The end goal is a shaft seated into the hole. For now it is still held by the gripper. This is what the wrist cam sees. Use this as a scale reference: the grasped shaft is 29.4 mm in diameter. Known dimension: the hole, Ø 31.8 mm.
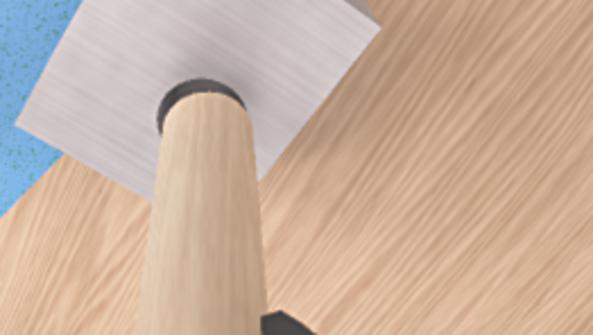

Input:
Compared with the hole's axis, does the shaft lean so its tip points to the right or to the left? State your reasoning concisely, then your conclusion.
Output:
Tip at (208, 133)
50 mm back along its center line: (205, 219)
If it were straight, that would be at (196, 210)
The difference has a component of 10.4 px to the right
At about 3.77 px/mm, that's 10.4 / 3.77 = 2.8 mm
Its rear end leans asin(2.8 / 50) = 3° that way, so its tip points to the left
Answer: left
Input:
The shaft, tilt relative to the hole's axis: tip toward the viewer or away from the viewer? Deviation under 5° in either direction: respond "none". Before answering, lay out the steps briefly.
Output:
Tip at (208, 133)
50 mm back along its center line: (205, 219)
If it were straight, that would be at (196, 210)
The difference has a component of 7.8 px away from the viewer
At about 3.23 px/mm, that's 7.8 / 3.23 = 2.4 mm
Its rear end leans asin(2.4 / 50) = 3° that way, so its tip points toward the viewer
Answer: none
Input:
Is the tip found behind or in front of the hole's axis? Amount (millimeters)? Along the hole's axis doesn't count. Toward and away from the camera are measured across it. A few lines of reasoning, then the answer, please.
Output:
Tip at (208, 133), hole at (202, 121)
Gap along the axis ≈ 14.6 mm
Pushed straight in, it lands at (210, 115)
Its miss has a component of 6.9 px toward the viewer
Scale that way ≈ 2.65 px/mm
Offset = 6.9 / 2.65 = 2.6 mm
Answer: in front, 2.6 mm
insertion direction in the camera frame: [0.07, -0.58, 0.81]
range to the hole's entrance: 24.7 cm
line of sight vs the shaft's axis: 27°
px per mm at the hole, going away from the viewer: 2.6
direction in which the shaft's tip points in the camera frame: [0.02, -0.63, 0.78]
